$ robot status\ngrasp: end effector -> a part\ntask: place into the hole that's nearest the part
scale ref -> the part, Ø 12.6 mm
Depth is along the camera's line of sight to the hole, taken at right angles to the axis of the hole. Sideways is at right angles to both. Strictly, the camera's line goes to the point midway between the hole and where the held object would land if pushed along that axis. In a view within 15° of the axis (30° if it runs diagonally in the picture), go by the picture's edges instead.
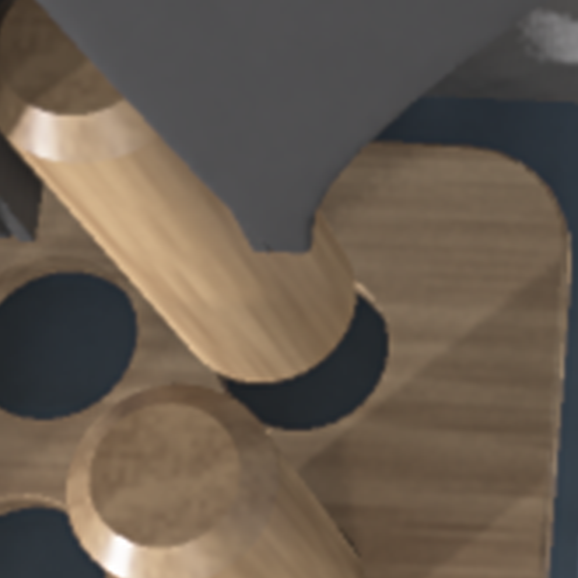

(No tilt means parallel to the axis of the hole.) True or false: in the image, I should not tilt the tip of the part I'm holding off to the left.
False

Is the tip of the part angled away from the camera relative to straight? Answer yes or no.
no

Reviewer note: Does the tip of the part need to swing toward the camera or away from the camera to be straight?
The tip needs to swing 2° away from the camera.

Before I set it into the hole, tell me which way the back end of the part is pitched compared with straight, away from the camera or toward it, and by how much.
Away from the camera by 2°
